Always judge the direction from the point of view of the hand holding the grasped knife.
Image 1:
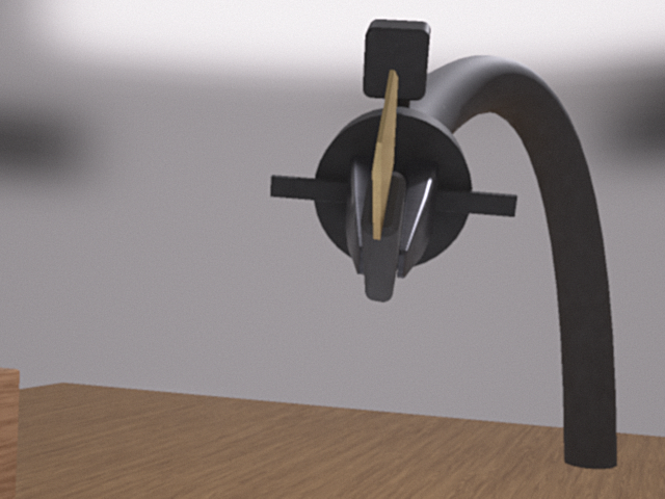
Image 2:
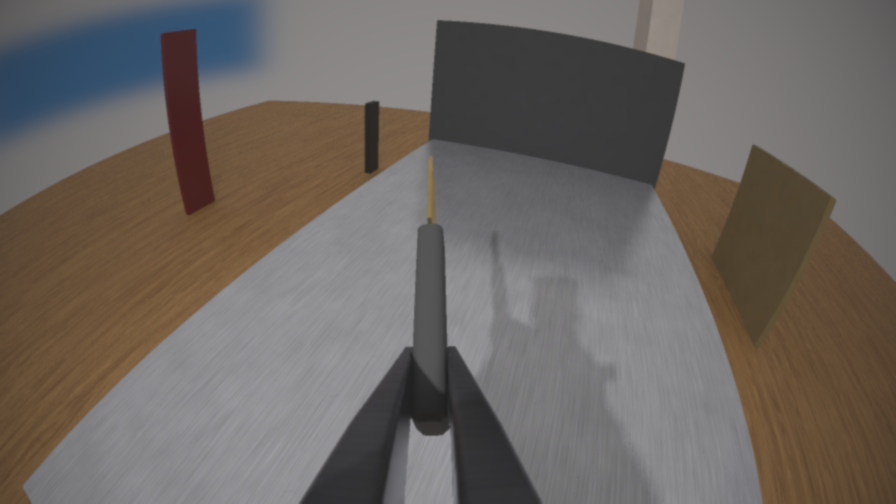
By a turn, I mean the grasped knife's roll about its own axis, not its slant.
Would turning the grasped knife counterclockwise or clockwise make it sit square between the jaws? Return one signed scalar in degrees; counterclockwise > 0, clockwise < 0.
-4
